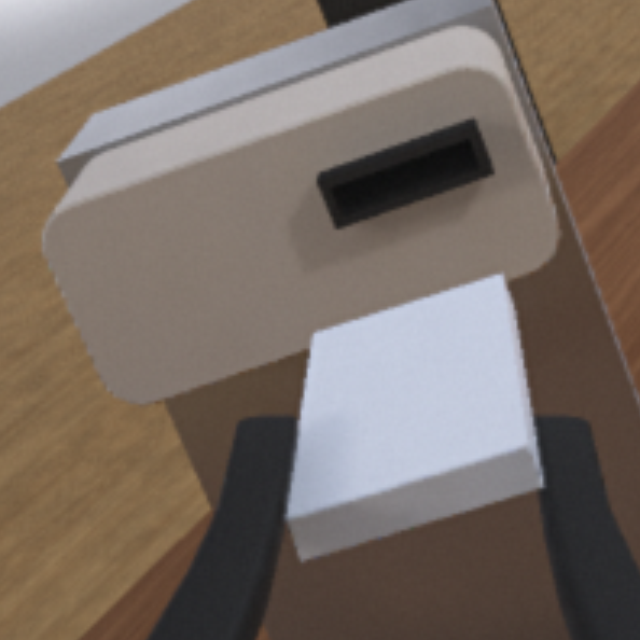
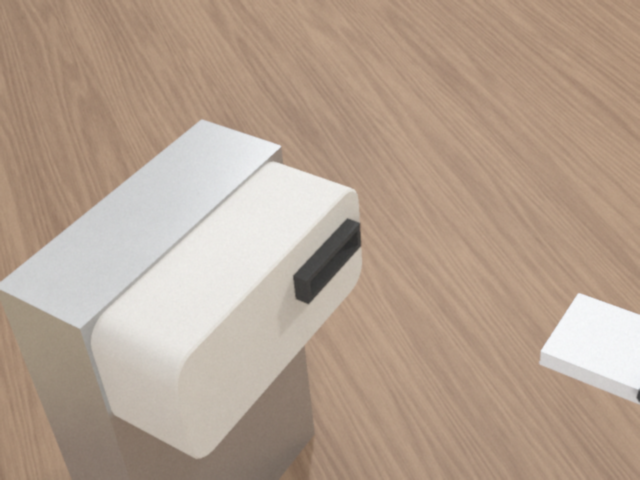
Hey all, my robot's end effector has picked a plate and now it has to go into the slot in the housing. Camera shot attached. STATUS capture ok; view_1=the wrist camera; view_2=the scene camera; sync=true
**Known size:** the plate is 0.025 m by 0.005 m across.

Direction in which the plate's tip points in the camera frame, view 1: [0.00, -0.22, 0.98]
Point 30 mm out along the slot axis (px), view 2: (423, 297)

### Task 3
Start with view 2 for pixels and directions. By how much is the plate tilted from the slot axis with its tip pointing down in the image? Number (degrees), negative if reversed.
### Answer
0
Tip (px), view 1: (413, 320)
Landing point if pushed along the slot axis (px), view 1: (413, 148)
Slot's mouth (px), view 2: (335, 262)
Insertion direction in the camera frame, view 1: [0.00, -0.22, 0.98]
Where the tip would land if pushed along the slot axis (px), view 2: (340, 244)
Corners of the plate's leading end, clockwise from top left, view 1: (313, 332), (502, 272), (514, 307), (326, 367)
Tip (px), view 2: (559, 327)

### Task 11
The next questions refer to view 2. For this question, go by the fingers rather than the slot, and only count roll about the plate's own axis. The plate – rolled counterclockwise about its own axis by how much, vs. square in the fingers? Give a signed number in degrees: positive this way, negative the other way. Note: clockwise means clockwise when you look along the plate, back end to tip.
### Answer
19
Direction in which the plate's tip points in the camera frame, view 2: [-0.83, -0.32, 0.45]
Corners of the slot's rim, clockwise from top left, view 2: (357, 230), (358, 245), (311, 296), (310, 281)
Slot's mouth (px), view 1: (405, 178)
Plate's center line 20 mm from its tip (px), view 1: (413, 397)
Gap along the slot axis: 69.3 mm
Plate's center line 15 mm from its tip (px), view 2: (613, 348)

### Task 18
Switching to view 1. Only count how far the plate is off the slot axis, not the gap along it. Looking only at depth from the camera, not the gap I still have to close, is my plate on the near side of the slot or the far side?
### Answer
It's on the near side.

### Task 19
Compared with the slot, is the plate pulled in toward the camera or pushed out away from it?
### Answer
Pulled in
